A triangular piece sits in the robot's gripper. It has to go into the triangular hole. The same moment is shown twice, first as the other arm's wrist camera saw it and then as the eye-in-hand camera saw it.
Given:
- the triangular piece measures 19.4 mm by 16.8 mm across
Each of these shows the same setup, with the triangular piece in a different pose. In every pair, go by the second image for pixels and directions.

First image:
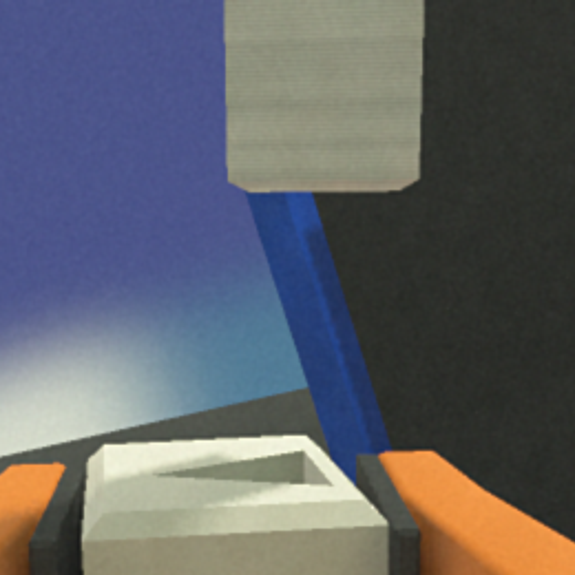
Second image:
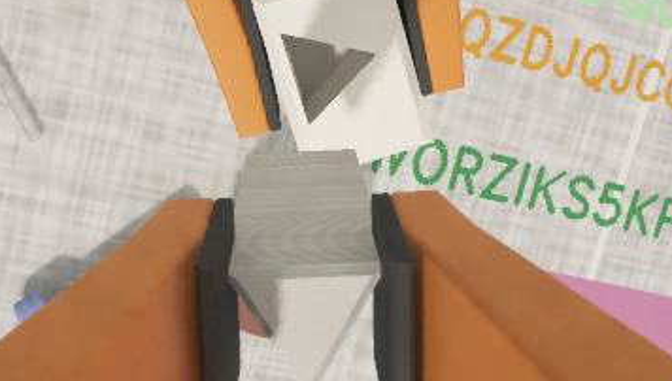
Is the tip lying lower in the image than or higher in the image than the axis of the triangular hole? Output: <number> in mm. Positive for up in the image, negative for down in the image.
-14
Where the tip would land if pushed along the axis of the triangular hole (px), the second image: [296, 140]
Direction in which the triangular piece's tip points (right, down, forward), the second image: [0.04, -0.27, 0.96]

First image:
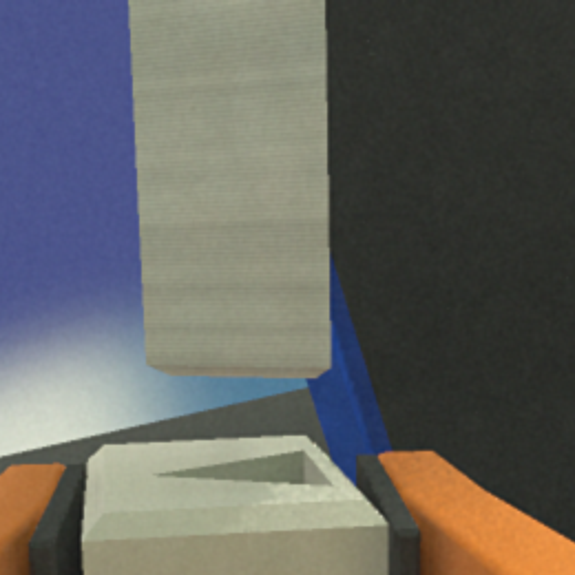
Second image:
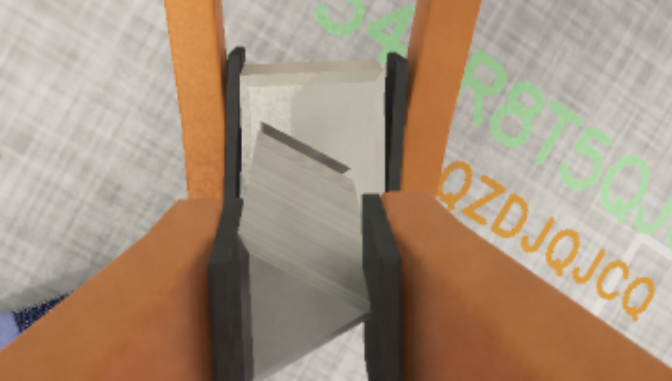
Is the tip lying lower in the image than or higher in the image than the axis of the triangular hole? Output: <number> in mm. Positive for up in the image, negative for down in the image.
0
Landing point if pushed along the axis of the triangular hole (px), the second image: [291, 170]
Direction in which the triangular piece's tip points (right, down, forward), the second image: [0.04, -0.27, 0.96]

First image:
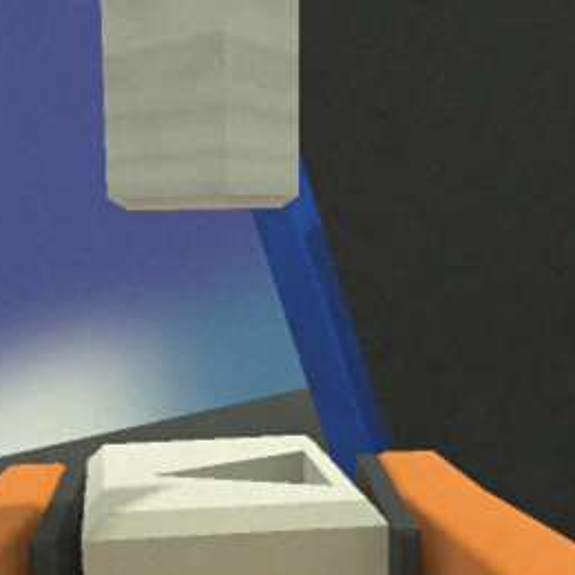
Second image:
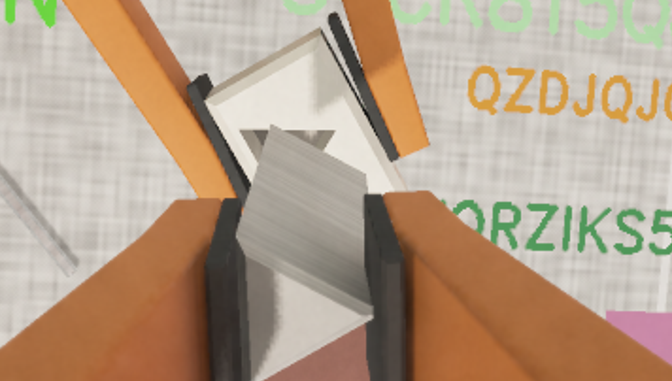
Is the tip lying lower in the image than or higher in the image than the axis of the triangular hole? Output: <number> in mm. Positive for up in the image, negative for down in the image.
+2
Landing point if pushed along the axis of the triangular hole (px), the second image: [305, 148]
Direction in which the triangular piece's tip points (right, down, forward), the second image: [0.07, -0.29, 0.96]

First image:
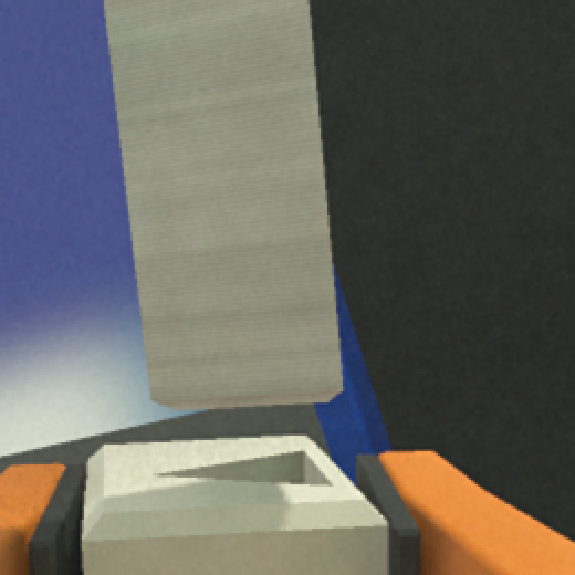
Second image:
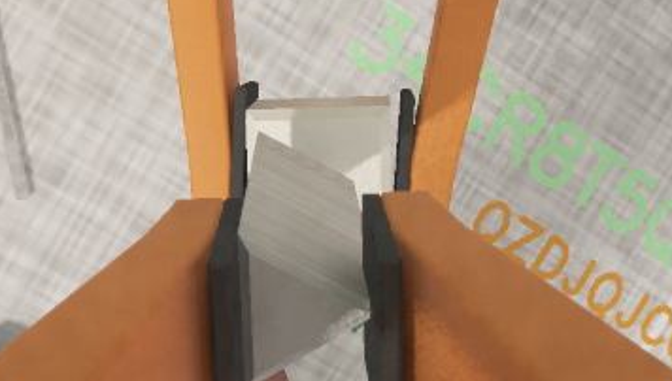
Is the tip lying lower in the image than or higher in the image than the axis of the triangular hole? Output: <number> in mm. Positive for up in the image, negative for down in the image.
+6
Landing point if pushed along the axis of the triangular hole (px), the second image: [294, 174]
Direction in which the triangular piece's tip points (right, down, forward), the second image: [0.04, -0.27, 0.96]

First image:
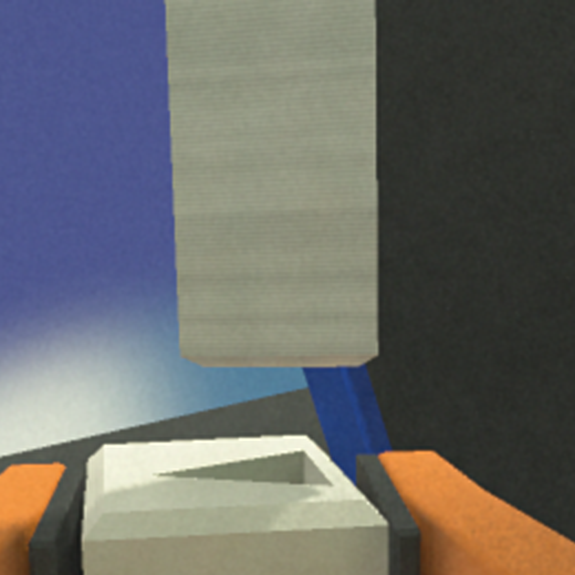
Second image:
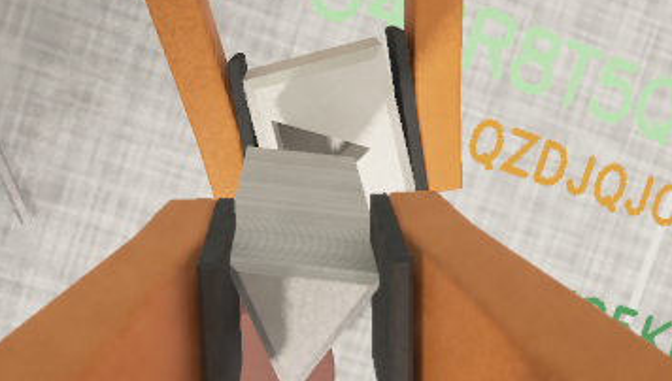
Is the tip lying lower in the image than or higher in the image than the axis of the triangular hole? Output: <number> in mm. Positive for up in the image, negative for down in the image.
-1
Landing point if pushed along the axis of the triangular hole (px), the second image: [297, 169]
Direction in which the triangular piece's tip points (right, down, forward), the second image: [0.04, -0.27, 0.96]
